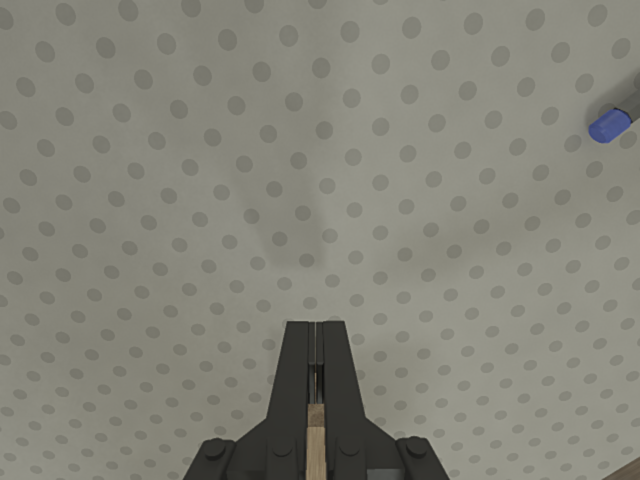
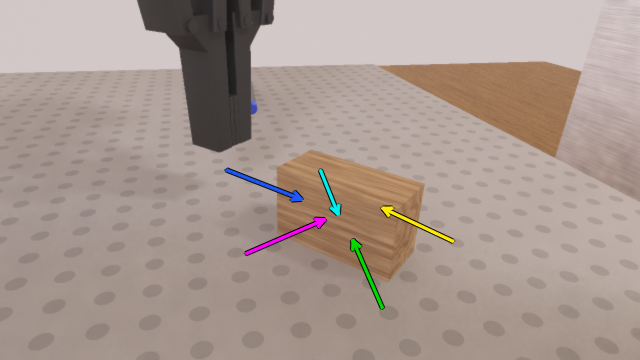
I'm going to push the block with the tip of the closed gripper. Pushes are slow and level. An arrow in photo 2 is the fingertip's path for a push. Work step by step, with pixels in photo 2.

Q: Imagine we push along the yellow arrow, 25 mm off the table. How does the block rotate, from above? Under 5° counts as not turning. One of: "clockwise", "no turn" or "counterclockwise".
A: Center of mass: (346, 210)
Path: (452, 241) to (383, 208)
The line of the push goes through the center of mass.
That leaves almost no lever to turn it.
Answer: no turn
